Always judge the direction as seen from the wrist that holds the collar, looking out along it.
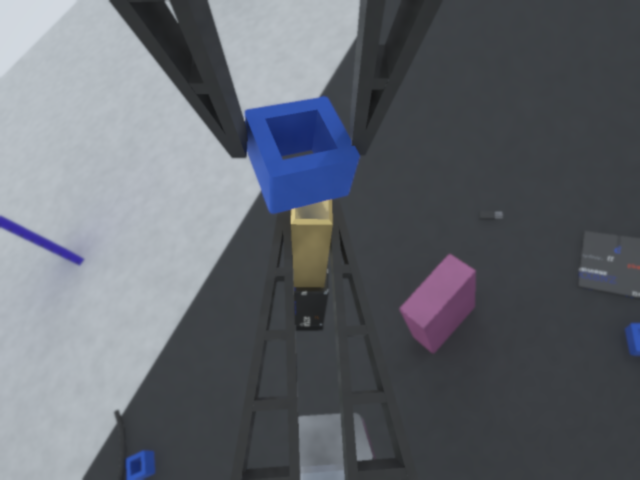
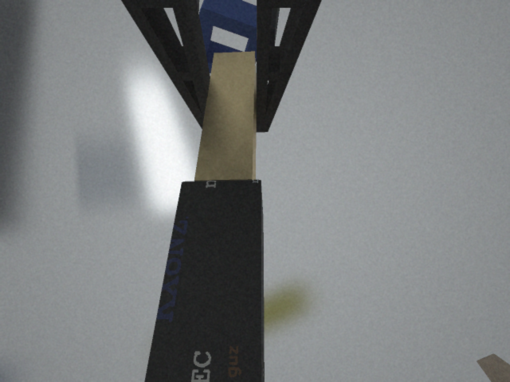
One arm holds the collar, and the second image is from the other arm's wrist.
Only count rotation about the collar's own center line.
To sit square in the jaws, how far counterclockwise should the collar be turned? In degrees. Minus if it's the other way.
-20
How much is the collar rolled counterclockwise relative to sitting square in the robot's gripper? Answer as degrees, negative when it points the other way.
+20
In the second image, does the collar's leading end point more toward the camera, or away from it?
toward
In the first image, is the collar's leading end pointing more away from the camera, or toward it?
away
